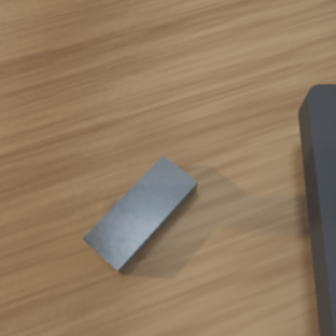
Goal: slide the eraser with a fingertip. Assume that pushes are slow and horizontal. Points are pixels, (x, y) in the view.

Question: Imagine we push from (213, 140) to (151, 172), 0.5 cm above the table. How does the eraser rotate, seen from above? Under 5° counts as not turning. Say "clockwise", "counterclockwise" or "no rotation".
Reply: counterclockwise
